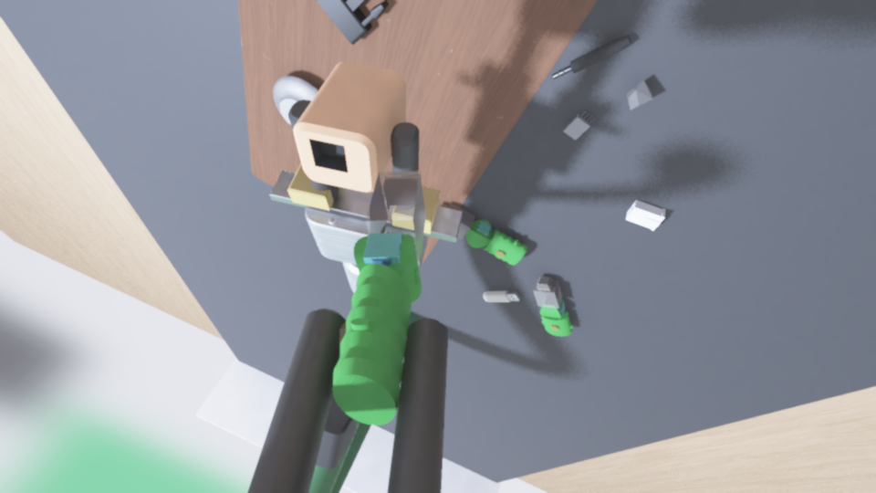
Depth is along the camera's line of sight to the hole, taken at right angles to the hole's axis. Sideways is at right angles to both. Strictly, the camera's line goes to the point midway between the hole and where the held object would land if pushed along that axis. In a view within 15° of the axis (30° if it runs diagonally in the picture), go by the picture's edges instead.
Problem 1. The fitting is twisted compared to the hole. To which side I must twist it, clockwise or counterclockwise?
Clockwise
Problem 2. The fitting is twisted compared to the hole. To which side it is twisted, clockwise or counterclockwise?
Counterclockwise
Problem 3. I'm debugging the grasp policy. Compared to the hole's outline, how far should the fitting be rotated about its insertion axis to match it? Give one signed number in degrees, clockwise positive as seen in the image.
9.3°
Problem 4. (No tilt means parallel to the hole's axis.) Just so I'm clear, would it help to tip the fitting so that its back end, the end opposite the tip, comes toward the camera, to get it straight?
No
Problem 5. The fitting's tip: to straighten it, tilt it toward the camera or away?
Toward, by 11.1°.
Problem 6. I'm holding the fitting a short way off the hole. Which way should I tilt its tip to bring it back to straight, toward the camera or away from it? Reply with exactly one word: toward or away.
toward
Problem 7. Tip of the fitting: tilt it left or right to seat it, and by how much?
Right by 5.1°
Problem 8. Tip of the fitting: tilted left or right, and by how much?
Left by 5.1°
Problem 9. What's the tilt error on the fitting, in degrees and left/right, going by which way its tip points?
5.1° left
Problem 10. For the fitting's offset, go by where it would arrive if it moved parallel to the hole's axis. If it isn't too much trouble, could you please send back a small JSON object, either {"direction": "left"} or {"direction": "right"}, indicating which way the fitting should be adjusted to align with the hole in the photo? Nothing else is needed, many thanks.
{"direction": "left"}
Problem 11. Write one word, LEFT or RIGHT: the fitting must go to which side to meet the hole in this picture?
LEFT
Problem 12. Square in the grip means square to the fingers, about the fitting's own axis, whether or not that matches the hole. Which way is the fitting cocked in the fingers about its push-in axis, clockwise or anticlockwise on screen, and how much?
anticlockwise, 9.3°
